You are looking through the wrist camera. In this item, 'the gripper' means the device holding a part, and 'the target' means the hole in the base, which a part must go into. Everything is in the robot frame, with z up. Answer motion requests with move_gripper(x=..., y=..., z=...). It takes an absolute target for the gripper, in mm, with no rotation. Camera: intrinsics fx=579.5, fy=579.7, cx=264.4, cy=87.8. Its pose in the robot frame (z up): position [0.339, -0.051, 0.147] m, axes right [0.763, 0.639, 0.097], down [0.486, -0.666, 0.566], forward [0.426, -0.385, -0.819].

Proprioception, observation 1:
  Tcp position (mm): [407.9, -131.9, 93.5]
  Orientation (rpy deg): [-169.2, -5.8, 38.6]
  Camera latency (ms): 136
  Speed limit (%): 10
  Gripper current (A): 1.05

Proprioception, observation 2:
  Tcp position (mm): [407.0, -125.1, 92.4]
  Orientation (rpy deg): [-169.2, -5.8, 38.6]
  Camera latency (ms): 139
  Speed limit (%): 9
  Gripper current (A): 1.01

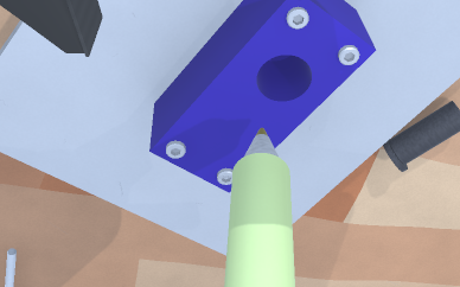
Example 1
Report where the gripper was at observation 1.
[407.9, -131.9, 93.5]

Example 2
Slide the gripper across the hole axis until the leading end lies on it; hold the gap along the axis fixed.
move_gripper(x=404.9, y=-111.7, z=92.4)
